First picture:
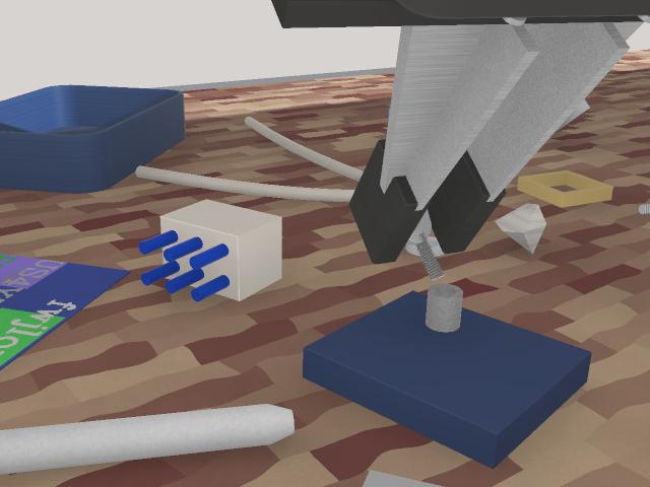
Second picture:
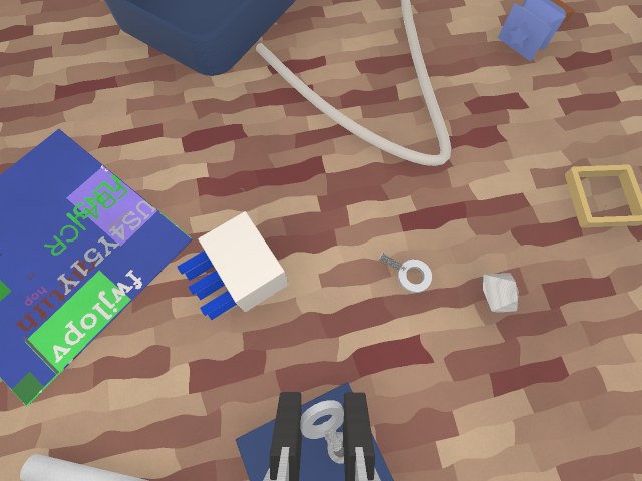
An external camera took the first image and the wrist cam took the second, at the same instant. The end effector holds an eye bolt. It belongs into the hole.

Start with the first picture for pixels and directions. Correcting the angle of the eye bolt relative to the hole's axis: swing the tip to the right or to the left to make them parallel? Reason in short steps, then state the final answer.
Tip at [438, 278]
10 mm back along its center line: [423, 248]
If it were straight, that would be at [440, 247]
The difference has a component of 16.8 px to the left
At about 3.35 px/mm, that's 16.8 / 3.35 = 5.0 mm
Its rear end leans asin(5.0 / 10) = 30° that way, so its tip points to the right
Answer: left
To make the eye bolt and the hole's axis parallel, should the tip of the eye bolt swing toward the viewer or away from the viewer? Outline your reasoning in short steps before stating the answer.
If it were straight, the eye bolt would be seen about 67° from end-on
It's seen about 86° from end-on
Its rear end leans 86 - 67 = 19° away from the viewer, so its tip points toward the viewer
Answer: away
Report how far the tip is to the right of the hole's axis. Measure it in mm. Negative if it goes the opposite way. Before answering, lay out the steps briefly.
Tip at [438, 278], hole at [445, 290]
Gap along the axis ≈ 3.6 mm
Pushed straight in, it lands at [437, 289]
Its miss has a component of 8.1 px to the left
Scale that way ≈ 3.32 px/mm
Offset = 8.1 / 3.32 = 2.4 mm
Answer: -2.4
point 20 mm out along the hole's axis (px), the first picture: [450, 228]
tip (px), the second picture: [336, 445]
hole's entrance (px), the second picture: [340, 448]
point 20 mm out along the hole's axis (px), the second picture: [342, 456]
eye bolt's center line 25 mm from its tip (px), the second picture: [319, 414]
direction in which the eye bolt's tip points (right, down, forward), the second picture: [0.27, 0.76, 0.59]
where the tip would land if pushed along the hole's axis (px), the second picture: [336, 444]
